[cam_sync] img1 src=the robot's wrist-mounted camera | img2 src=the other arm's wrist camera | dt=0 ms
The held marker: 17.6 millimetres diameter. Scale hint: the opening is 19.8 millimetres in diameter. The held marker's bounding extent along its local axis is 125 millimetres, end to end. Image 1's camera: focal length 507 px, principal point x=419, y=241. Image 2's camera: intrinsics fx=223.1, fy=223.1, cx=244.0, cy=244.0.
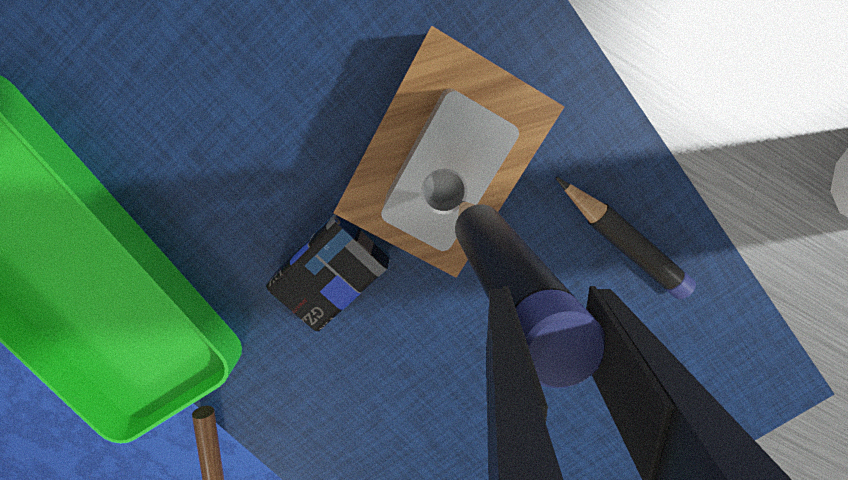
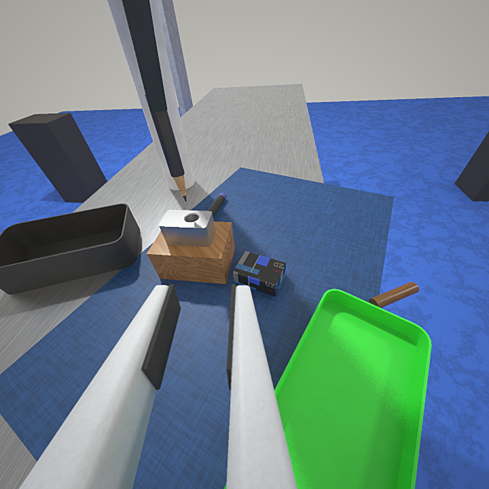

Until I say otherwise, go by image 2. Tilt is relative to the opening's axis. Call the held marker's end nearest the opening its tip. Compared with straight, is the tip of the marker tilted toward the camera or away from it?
The tip is tilted 5.3° toward the camera.
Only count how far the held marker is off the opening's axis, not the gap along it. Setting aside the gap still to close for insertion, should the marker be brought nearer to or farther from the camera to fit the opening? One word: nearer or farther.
nearer
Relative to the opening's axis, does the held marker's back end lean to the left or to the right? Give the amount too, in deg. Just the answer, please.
Left, 0.6 degrees
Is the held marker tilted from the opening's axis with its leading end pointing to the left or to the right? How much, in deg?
Right, 0.6 degrees
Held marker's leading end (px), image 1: x=461, y=202
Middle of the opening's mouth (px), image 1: x=444, y=191
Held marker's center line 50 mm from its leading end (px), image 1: x=486, y=238
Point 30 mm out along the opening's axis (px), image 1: x=447, y=208
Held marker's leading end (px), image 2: x=186, y=201
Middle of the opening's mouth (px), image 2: x=191, y=217
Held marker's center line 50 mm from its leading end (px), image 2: x=175, y=165
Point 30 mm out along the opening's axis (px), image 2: x=186, y=199
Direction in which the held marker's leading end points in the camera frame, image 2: [0.10, 0.77, 0.63]
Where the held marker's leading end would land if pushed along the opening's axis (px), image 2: x=190, y=215
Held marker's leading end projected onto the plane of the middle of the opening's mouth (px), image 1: x=457, y=189
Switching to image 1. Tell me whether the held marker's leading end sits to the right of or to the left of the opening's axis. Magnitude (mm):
Right, 6.4 mm
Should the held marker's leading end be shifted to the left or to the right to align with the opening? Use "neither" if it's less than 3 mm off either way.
Left
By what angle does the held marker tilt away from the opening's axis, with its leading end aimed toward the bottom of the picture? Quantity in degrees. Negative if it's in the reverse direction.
0.5
